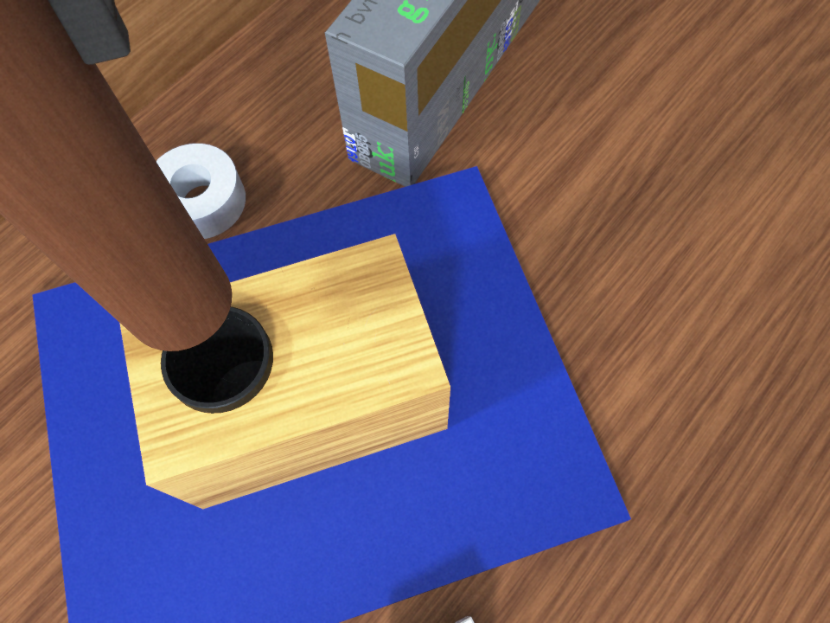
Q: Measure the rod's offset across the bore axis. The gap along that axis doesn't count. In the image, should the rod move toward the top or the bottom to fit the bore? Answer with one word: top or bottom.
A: bottom
